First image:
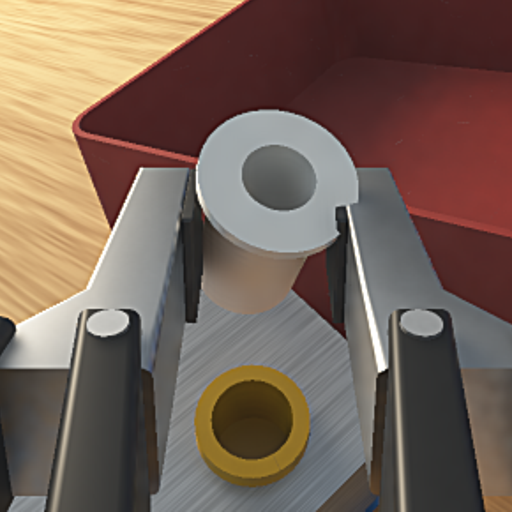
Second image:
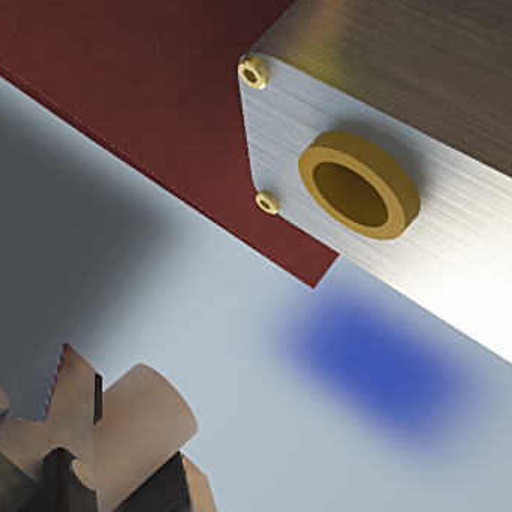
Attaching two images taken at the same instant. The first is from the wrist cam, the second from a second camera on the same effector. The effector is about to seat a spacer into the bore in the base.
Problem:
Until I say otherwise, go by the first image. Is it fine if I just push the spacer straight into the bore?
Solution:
No. Tilt the spacer's tail end 10° to the left and 11° further from the camera, pivoting on its leading end. Shift the spacer 0.7 mm to the right and 0.8 mm nearer to the camera. Then slide it straight in.
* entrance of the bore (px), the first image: (252, 418)
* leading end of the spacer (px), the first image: (244, 265)
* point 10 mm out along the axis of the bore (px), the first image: (251, 396)
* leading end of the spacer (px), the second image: (165, 399)
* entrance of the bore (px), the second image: (349, 195)
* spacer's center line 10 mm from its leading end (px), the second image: (127, 432)
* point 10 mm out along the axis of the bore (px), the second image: (316, 230)
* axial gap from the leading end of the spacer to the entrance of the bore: 55.5 mm
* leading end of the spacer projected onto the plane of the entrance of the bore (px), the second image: (349, 198)
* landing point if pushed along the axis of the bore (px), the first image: (249, 415)
